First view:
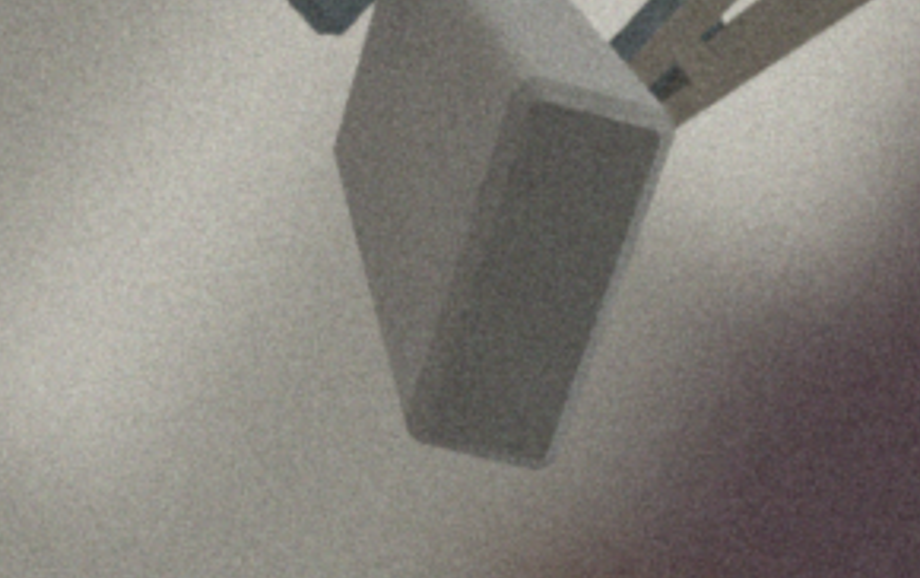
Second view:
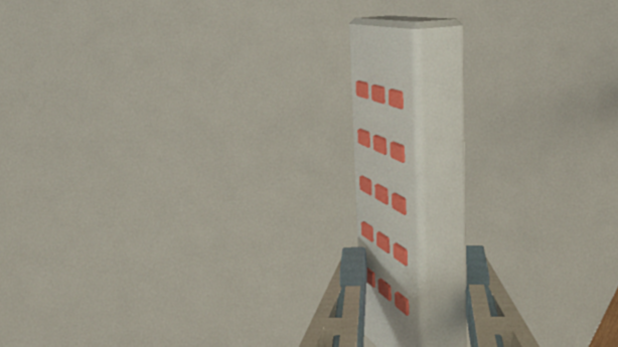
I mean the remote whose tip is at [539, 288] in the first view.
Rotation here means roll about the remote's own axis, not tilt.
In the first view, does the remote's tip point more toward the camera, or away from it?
Toward

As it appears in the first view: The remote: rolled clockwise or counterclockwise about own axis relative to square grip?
Counterclockwise
